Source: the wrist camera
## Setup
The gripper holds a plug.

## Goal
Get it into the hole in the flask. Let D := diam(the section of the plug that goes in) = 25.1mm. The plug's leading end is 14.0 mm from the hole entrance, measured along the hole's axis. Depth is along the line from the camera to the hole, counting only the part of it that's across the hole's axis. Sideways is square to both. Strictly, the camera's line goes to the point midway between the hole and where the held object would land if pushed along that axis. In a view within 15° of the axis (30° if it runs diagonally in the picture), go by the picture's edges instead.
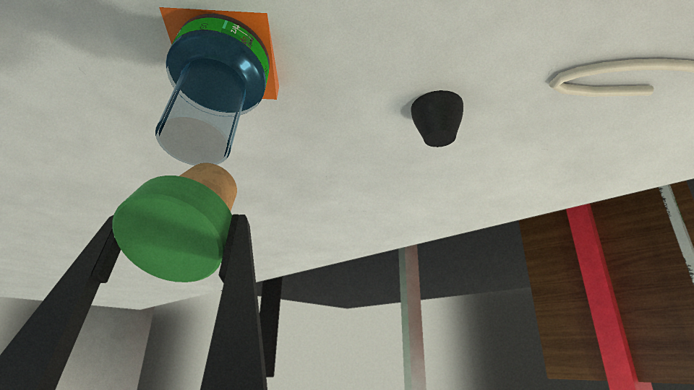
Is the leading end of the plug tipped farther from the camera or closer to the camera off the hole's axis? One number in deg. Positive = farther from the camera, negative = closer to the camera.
17
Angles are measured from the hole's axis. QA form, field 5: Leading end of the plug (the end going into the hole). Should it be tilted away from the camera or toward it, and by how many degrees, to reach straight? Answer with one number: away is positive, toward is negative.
-17°
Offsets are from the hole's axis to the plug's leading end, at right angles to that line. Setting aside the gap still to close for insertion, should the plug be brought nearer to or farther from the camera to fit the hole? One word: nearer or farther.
nearer
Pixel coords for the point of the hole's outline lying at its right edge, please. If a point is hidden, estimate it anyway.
(226, 153)
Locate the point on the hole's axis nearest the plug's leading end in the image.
(184, 168)
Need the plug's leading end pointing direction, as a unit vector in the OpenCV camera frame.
[0.08, -0.51, 0.85]
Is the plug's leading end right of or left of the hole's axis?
Right
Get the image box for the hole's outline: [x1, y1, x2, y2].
[158, 117, 227, 164]
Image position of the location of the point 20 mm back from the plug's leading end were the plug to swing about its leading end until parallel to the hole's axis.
(199, 228)
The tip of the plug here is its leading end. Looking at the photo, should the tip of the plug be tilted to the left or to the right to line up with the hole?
To the left.
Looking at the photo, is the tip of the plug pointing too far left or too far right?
It's pointing too far right.
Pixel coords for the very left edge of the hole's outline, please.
(159, 131)
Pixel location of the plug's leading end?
(211, 186)
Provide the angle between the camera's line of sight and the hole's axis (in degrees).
48
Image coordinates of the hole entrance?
(193, 142)
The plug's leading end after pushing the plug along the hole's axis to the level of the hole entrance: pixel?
(219, 160)
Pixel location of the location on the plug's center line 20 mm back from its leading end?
(189, 214)
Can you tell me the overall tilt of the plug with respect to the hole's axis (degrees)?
21
